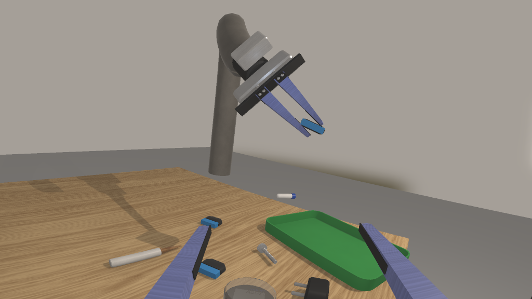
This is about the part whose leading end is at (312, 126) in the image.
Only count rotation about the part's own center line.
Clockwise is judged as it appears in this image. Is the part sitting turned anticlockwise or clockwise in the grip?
Anticlockwise

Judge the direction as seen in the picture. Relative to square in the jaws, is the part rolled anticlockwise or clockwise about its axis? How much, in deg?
Anticlockwise, 24 degrees
